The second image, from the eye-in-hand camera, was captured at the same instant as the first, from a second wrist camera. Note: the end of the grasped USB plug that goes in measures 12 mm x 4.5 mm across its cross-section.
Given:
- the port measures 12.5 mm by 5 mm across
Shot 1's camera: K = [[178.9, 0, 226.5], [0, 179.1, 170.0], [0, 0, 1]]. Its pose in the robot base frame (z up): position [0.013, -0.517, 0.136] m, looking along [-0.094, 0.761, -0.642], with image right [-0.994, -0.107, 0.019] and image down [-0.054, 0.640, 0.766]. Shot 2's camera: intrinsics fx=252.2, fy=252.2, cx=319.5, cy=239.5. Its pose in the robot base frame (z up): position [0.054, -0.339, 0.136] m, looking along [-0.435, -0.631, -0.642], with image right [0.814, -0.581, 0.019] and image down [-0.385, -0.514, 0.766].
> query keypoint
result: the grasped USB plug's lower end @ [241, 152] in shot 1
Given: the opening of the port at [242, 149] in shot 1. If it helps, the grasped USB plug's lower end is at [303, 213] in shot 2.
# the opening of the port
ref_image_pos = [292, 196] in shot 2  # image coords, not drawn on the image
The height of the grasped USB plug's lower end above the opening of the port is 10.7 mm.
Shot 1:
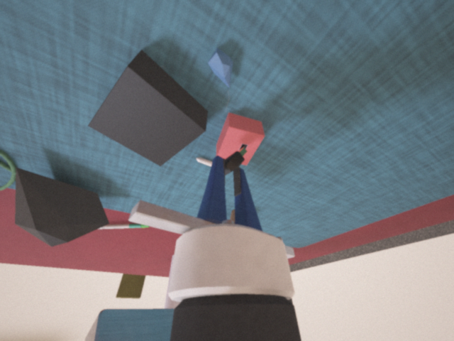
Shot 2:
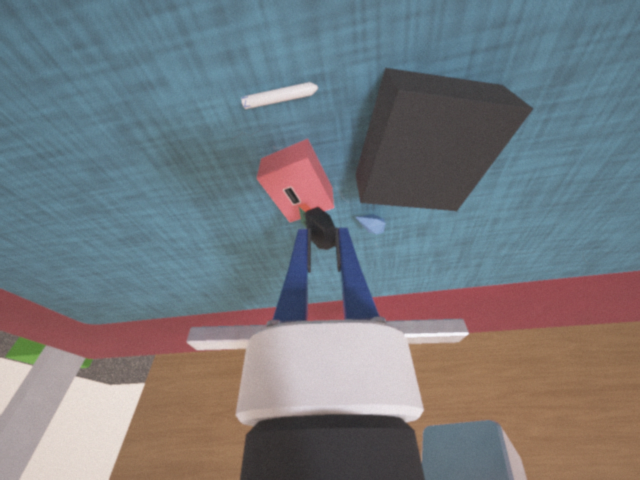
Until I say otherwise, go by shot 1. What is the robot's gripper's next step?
Swing the grasped USB plug's rear end 29° right and 16° farther from the camera, pivoting on its tip. Twist it 22° counterclockwise, as seen from its rear end. Move the grasped USB plug 1.4 mm right and 7.2 mm farther from the camera. Then slide it straight in.

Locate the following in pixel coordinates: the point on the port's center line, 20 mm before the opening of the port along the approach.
[244, 166]

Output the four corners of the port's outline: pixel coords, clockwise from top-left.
[242, 143], [247, 145], [242, 154], [237, 153]

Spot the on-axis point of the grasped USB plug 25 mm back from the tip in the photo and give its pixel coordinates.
[225, 168]

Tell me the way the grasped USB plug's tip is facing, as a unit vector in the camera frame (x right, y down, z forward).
[0.49, -0.54, 0.68]

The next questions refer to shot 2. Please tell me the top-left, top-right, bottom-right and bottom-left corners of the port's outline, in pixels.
[283, 189], [291, 186], [300, 202], [293, 204]

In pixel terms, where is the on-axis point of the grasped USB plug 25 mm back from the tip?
[326, 234]

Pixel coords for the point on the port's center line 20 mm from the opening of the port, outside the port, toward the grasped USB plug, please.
[290, 220]

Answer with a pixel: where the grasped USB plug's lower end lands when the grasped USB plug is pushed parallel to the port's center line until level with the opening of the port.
[303, 200]

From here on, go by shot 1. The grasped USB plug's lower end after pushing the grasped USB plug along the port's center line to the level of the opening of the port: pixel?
[240, 143]

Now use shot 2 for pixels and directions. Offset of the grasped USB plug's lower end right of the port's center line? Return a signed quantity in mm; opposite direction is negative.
6.7

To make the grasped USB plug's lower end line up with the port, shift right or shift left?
Left
